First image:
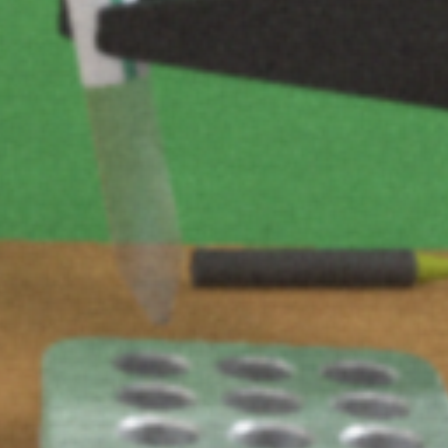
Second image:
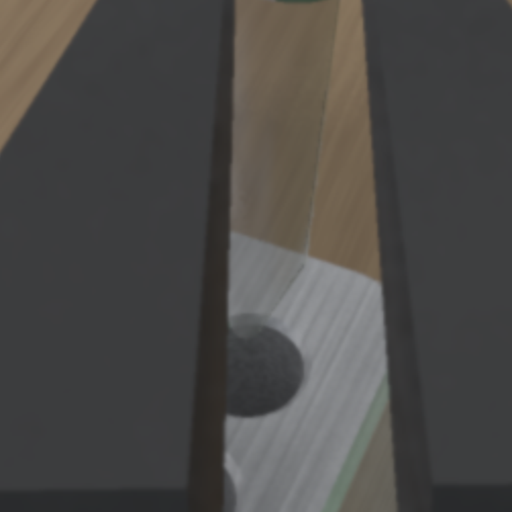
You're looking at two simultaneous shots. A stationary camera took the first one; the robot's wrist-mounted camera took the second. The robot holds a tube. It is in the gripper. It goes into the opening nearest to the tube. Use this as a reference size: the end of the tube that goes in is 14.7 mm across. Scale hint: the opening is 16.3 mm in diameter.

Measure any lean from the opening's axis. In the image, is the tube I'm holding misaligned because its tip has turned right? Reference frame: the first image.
Yes

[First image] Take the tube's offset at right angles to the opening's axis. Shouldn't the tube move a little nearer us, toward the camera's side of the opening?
Yes

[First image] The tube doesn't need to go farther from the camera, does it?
No, it doesn't.

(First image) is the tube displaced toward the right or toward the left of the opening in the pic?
toward the right

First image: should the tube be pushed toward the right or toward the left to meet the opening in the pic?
toward the left

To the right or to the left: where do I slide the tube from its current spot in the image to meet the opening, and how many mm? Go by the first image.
To the left, 1.7 mm
